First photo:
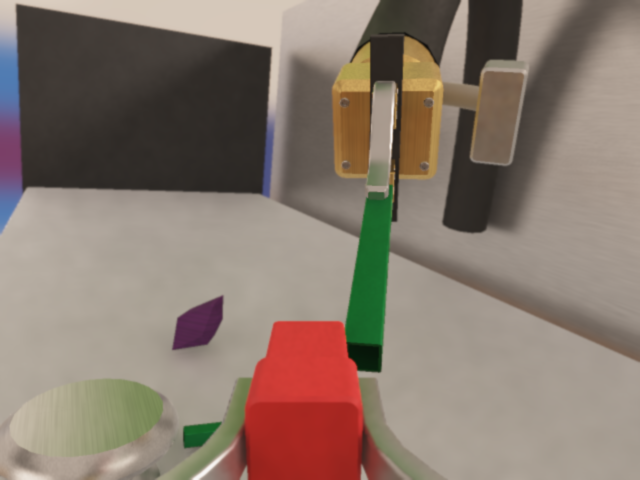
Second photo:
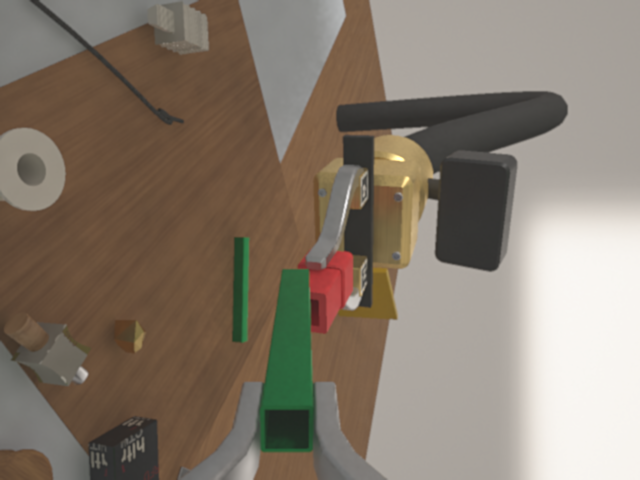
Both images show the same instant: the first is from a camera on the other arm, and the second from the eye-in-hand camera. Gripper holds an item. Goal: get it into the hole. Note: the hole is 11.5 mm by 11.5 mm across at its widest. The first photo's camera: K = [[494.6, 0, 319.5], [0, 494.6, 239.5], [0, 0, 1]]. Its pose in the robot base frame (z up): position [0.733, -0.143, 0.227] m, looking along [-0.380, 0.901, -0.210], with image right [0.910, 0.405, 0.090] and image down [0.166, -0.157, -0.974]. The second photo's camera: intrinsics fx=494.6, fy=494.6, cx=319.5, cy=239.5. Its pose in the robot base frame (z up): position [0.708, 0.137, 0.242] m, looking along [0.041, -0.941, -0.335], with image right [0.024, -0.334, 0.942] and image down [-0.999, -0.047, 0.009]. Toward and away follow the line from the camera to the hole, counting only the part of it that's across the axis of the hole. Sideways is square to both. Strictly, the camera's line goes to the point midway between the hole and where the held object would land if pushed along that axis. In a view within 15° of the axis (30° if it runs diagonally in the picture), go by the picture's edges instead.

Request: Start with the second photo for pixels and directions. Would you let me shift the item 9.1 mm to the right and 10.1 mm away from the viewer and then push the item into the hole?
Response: No. Tilt the item's rear end 11° to the left and 18° away from the viewer, pivoting on its tip. Then make that move, and guide it straight in.

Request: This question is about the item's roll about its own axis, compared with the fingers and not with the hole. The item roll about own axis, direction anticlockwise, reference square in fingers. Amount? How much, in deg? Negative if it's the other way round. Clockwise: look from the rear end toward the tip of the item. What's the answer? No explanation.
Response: 0

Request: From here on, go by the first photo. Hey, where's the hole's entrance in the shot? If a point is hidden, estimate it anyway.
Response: (308, 354)

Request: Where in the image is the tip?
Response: (362, 357)

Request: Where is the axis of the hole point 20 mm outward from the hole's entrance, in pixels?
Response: (310, 322)

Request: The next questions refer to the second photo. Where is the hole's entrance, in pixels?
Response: (304, 311)

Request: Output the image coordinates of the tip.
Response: (295, 281)

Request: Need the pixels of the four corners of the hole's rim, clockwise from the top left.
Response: (289, 296), (318, 299), (319, 326), (291, 322)

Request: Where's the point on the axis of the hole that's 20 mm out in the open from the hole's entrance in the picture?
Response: (286, 340)

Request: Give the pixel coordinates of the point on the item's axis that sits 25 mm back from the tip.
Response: (294, 306)

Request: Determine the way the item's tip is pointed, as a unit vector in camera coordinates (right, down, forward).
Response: [-0.03, -0.23, 0.97]

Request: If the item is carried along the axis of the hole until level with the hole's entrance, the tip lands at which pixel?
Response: (297, 279)

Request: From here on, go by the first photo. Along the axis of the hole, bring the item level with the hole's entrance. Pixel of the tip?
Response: (362, 362)

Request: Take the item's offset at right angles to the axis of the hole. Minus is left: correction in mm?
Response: -13.3 mm

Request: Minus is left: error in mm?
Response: 13.3 mm
